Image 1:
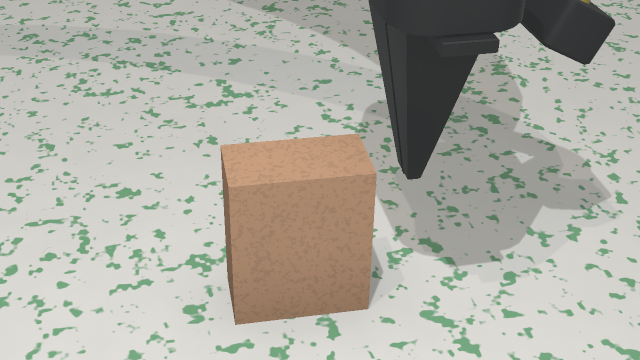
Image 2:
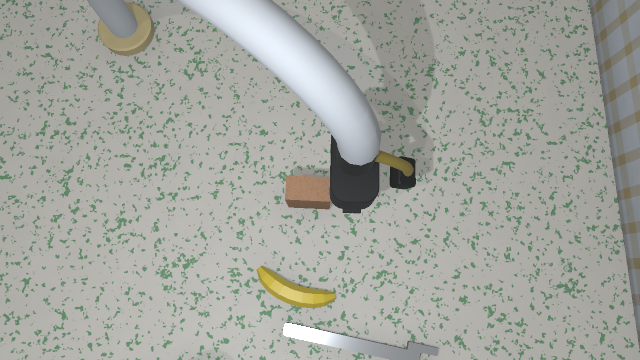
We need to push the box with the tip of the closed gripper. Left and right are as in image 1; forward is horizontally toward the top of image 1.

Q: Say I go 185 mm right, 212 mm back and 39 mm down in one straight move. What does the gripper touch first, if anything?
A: Nothing
